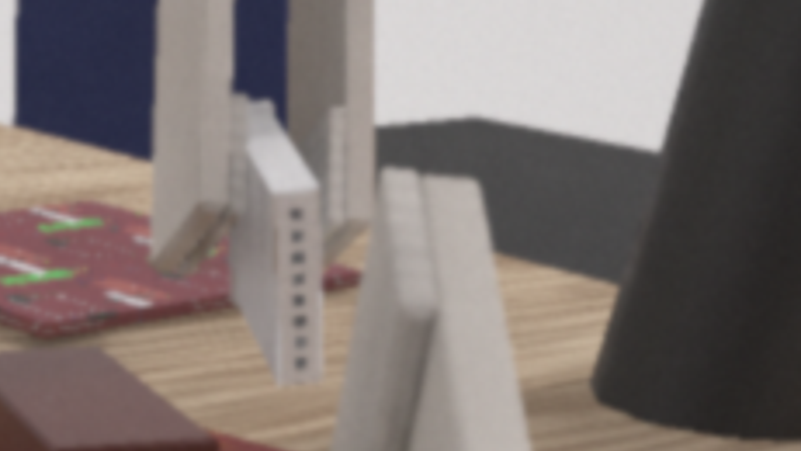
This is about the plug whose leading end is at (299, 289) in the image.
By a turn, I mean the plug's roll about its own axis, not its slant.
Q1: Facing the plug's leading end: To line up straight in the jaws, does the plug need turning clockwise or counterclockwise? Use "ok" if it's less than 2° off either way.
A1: clockwise
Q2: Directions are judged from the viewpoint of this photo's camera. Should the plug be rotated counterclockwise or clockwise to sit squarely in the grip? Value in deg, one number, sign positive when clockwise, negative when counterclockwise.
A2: 14
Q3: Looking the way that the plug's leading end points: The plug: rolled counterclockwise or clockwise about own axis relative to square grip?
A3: clockwise
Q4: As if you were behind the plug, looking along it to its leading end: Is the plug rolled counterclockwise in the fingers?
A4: no
